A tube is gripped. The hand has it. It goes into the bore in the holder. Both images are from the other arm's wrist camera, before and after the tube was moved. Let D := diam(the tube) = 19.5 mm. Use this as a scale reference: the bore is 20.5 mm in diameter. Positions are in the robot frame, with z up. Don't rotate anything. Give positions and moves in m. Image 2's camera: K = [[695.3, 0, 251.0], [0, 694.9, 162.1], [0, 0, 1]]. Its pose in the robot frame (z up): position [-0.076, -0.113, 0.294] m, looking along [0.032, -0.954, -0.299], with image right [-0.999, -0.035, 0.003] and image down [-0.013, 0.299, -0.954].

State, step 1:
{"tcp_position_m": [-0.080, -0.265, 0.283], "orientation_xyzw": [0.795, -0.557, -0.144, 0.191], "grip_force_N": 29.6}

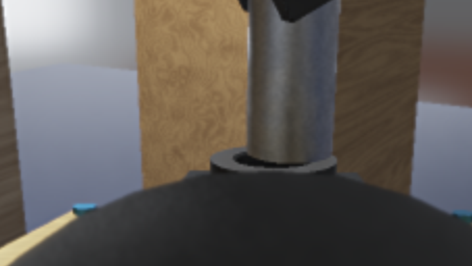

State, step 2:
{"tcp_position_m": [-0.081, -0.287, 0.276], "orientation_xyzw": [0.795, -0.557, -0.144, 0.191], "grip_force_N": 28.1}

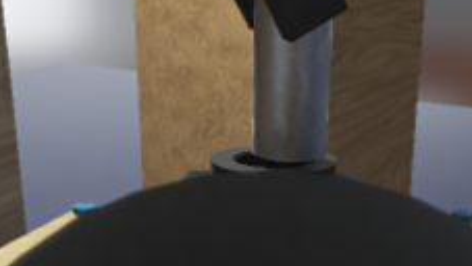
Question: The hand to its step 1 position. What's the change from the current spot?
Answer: [0.001, 0.022, 0.007]
